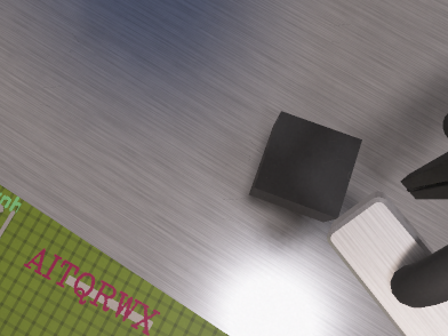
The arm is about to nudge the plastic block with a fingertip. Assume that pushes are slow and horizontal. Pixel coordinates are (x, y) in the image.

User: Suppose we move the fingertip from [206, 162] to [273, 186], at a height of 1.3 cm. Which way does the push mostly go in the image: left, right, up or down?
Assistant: right

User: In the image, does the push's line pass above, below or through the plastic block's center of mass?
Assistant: Below it

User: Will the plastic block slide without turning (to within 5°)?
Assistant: No.
